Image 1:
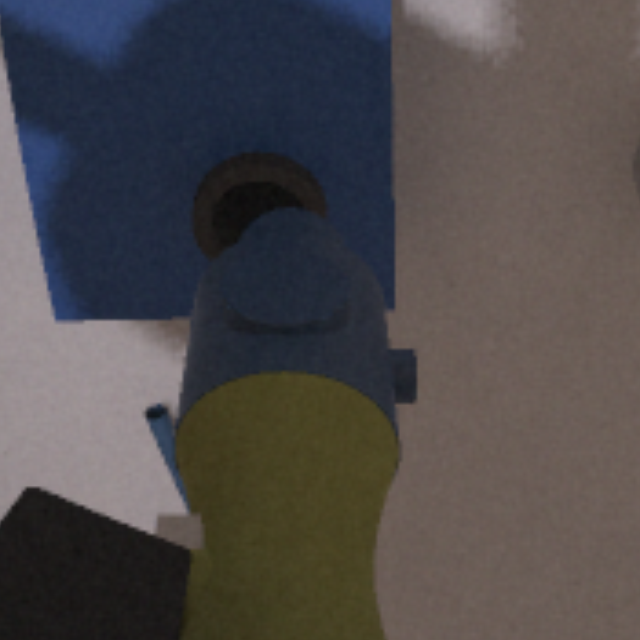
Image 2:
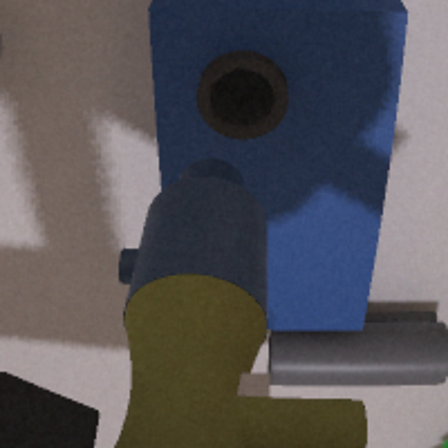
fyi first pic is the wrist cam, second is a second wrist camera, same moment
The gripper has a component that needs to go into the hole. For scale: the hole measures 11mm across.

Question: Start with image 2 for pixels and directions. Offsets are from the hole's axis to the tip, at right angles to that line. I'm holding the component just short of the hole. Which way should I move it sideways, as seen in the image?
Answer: Right.

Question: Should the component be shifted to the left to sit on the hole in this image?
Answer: No

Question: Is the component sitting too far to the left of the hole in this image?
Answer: Yes

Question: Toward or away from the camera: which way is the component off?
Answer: Away from the camera
